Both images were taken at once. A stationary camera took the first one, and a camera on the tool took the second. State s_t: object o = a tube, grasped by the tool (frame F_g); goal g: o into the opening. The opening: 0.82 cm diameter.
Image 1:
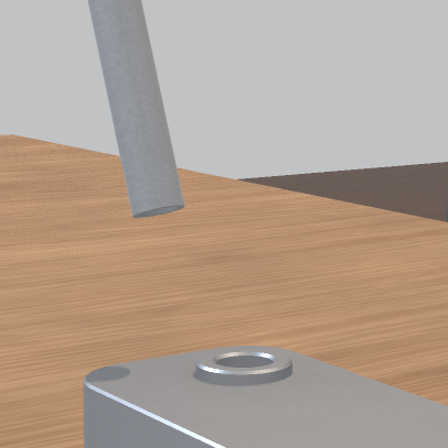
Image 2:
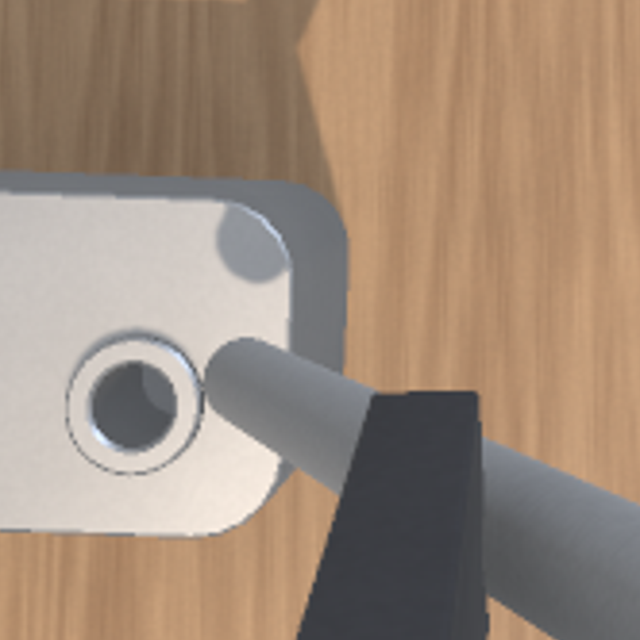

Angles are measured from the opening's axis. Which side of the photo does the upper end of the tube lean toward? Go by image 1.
The left.
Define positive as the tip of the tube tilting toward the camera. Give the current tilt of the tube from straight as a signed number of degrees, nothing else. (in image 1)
16.5
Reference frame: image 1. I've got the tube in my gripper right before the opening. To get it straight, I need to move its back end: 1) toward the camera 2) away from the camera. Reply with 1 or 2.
1
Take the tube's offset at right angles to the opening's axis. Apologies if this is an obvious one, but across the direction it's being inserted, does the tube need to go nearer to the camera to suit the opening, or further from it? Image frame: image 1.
nearer
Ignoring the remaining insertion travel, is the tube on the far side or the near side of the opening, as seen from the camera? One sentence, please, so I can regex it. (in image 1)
It is on the far side.
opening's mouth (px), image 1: (244, 359)
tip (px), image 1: (158, 211)
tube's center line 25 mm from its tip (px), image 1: (124, 47)
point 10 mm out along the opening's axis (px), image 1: (244, 291)
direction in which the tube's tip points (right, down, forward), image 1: [0.23, 0.97, -0.10]
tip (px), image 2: (244, 380)
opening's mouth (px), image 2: (131, 406)
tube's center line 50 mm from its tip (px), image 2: (377, 452)
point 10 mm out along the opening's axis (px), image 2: (108, 421)
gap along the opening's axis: 20.0 mm
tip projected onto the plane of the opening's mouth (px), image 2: (279, 354)
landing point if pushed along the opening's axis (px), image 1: (159, 345)
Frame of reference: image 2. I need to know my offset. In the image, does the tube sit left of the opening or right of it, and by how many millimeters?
Right of it, 14.5 mm
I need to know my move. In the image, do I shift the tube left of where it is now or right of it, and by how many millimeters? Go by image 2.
Left of it, 14.5 mm
